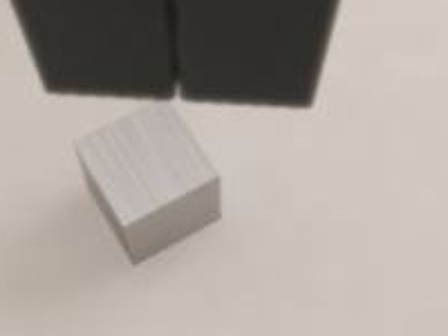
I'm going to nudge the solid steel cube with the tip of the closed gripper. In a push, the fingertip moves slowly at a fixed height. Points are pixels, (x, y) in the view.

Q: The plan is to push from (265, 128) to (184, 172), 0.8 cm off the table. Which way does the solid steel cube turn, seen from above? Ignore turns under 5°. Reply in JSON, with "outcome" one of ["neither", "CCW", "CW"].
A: {"outcome": "neither"}
